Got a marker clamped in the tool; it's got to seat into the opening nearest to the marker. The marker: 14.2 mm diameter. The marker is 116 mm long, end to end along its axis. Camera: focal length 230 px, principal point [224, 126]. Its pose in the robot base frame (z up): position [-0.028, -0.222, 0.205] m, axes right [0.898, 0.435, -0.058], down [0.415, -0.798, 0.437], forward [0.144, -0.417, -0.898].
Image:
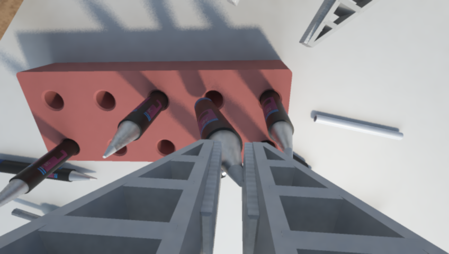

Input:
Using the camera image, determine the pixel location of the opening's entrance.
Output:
[213, 100]
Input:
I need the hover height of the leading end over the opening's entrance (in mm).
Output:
12.4 mm
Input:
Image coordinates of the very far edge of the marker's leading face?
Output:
[201, 114]
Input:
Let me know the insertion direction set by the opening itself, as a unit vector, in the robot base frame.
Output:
[0.00, 0.00, -1.00]
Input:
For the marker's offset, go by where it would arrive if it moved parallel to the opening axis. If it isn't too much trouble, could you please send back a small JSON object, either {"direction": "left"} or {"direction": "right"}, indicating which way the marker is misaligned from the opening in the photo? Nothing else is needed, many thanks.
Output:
{"direction": "left"}
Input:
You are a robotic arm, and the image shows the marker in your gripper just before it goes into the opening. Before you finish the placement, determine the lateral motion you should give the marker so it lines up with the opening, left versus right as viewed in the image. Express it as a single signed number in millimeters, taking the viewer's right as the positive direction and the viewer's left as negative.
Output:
+4.7 mm
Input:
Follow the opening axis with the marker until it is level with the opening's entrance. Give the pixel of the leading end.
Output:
[206, 101]
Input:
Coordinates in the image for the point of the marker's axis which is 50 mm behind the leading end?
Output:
[211, 122]
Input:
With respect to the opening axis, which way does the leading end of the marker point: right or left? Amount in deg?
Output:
left, 8 deg
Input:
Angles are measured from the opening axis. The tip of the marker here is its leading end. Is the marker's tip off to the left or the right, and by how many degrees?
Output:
The left, 8°
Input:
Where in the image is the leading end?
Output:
[204, 107]
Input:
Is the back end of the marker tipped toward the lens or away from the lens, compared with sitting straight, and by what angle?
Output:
Toward the lens, 15°
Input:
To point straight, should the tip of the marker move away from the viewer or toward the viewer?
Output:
toward
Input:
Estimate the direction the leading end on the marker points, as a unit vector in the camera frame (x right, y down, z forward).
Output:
[-0.16, -0.24, 0.96]
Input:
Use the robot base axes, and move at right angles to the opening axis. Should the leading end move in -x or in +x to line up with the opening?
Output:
+x
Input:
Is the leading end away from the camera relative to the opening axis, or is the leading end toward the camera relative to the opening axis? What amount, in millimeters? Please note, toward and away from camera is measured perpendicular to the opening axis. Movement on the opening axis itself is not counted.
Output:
away, 2.5 mm
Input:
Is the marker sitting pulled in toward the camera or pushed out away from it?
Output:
Pushed out away from the camera, 2.5 mm.
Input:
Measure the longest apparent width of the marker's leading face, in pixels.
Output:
17 px
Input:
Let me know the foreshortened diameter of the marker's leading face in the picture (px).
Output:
16 px
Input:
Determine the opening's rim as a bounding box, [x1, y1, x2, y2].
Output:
[203, 90, 223, 109]
